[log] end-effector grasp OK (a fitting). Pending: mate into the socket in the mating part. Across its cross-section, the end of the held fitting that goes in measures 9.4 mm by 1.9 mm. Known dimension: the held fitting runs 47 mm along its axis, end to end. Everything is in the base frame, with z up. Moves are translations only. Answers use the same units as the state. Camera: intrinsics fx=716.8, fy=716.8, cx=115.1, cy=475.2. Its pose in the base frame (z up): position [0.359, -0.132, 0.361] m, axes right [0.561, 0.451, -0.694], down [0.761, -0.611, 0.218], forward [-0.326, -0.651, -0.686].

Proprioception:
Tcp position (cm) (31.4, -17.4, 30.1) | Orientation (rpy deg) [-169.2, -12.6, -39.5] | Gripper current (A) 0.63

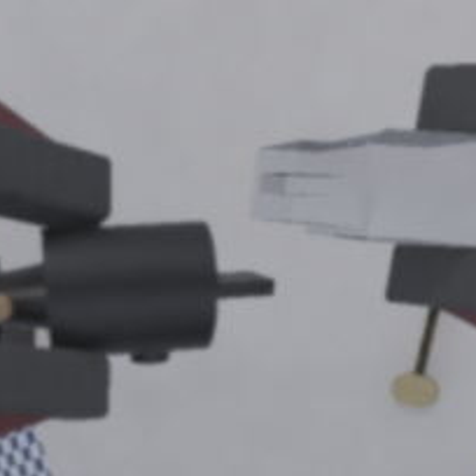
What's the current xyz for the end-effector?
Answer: (31.4, -17.4, 30.1)

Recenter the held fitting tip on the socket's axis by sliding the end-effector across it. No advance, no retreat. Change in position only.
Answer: (-0.9, 0.7, -0.3)

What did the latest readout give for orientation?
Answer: [-169.2, -12.6, -39.5]
